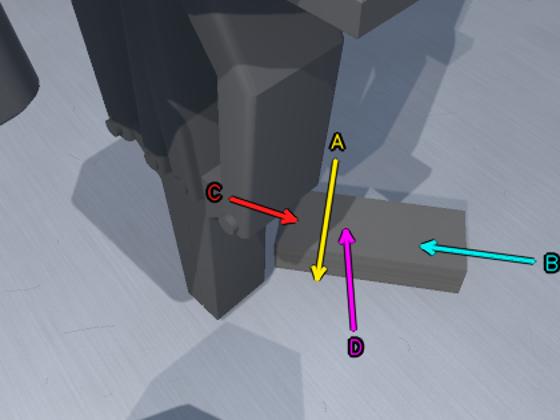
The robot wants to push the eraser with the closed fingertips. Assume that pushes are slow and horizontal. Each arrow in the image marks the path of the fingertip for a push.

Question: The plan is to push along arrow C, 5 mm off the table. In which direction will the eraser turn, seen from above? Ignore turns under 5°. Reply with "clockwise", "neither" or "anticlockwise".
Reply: neither
